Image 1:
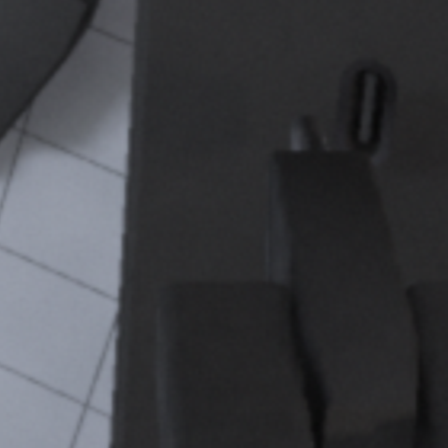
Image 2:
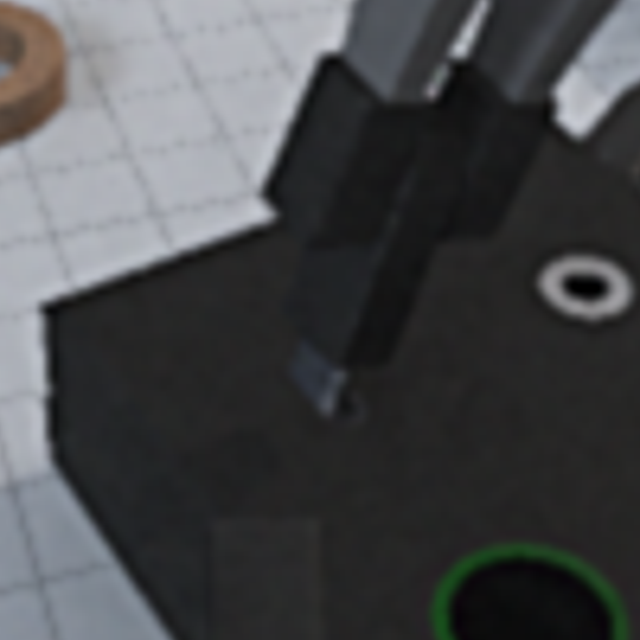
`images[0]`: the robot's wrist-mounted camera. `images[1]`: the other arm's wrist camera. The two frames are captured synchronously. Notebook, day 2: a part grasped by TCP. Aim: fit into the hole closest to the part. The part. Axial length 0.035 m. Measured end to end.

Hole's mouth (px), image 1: (365,113)
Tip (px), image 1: (304,154)
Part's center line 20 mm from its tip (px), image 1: (337,309)
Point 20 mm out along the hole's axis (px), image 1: (309,249)
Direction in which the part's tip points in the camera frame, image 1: [0.00, -0.41, 0.91]
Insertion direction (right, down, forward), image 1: [0.35, -0.38, 0.86]
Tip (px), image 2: (313,392)
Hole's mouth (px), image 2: (331,394)
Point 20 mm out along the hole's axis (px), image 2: (335,256)
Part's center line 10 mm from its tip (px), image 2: (342,316)
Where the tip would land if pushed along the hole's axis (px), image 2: (312,421)
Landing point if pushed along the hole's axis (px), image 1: (316,128)
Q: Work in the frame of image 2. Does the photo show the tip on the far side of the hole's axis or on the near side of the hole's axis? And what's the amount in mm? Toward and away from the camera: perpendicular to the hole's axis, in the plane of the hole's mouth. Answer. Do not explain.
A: 4.3 mm to the near side
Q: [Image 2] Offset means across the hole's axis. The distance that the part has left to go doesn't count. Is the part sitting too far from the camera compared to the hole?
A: No
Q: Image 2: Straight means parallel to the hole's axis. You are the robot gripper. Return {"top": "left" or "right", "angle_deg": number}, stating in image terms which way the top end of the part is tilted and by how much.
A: {"top": "right", "angle_deg": 17}
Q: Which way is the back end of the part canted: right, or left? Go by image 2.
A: It's canted right.
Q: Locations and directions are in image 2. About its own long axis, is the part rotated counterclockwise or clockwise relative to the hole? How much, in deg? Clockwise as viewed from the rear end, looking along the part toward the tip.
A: 2 degrees counterclockwise
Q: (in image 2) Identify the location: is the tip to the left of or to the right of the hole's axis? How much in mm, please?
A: 1.9 mm left
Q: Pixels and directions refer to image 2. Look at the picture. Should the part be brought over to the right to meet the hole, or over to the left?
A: right
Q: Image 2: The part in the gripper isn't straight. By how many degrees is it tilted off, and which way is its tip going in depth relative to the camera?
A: 12°, tip toward the camera
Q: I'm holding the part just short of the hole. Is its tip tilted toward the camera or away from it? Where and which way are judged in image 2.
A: Toward the camera.
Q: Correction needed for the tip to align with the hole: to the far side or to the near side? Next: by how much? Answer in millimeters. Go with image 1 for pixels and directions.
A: 3.4 mm to the near side
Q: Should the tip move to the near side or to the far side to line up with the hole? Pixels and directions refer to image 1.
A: Near side
